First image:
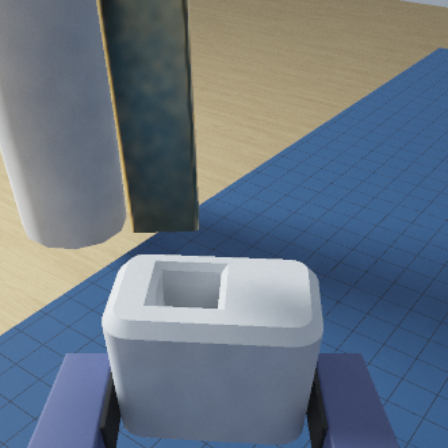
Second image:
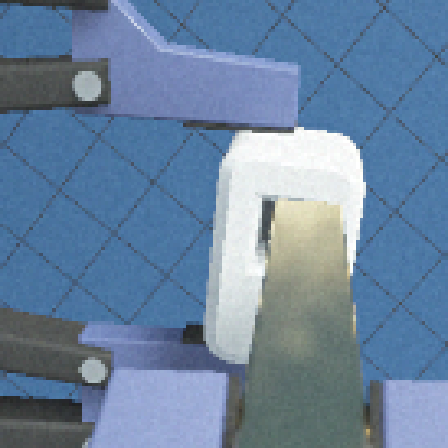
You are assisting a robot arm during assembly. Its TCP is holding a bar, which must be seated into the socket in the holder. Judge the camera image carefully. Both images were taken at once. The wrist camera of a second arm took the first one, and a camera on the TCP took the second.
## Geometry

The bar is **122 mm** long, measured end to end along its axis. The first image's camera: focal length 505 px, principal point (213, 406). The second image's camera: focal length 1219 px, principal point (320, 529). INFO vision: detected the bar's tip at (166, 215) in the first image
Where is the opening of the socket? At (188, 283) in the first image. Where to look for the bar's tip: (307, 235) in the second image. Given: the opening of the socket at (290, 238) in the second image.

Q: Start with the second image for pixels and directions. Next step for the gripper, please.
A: Twist the bar 5° clockwise, as seen from its back end. Move the bar 2.9 mm left and 2.9 mm down in the image. Then guide it straight in.
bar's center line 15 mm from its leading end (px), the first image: (156, 108)
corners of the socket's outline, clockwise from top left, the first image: (160, 264), (221, 266), (217, 304), (151, 301)
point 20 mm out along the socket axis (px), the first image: (182, 160)
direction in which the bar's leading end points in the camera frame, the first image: [0.02, 0.67, 0.74]
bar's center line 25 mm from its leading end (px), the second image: (306, 272)
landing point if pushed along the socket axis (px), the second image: (308, 220)
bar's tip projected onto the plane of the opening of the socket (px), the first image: (170, 274)
